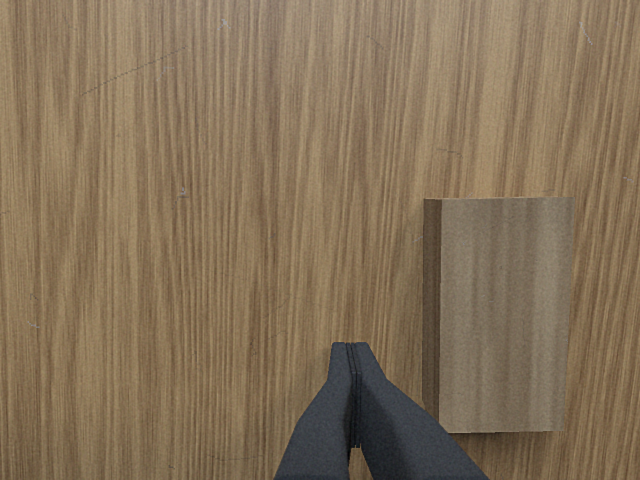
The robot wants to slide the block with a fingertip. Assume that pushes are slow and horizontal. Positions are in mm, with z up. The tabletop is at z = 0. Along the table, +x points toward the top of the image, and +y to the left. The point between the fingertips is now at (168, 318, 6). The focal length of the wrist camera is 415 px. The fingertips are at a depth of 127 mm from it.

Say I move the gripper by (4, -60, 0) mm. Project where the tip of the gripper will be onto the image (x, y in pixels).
(546, 360)

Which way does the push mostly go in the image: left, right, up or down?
right

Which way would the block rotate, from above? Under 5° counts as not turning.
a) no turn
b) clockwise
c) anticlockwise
c
